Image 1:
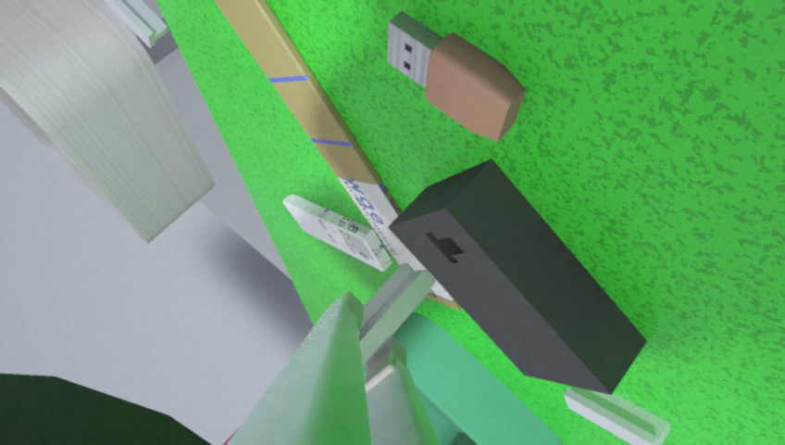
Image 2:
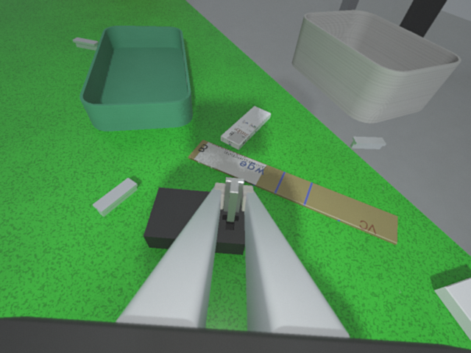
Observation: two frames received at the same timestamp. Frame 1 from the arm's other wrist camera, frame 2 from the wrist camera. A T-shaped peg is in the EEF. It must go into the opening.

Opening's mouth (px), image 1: (447, 247)
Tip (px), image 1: (423, 275)
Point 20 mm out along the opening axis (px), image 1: (396, 303)
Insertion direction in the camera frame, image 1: [0.65, -0.68, 0.34]
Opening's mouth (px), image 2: (230, 222)
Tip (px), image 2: (230, 214)
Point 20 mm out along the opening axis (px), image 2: (232, 206)
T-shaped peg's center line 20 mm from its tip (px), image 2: (233, 196)
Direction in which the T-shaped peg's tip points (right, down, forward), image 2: [-0.08, 0.62, 0.78]
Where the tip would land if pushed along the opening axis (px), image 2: (229, 222)
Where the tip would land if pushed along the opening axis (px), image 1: (448, 247)

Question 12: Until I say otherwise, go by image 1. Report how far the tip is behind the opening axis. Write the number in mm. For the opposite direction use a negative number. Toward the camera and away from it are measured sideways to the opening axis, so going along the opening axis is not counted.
0

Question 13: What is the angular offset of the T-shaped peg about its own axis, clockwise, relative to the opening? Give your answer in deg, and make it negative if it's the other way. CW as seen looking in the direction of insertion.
0

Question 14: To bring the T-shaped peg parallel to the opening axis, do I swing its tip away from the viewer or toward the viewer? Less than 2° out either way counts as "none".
none

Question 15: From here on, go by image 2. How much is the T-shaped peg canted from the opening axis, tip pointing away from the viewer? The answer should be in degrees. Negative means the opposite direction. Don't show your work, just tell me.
0
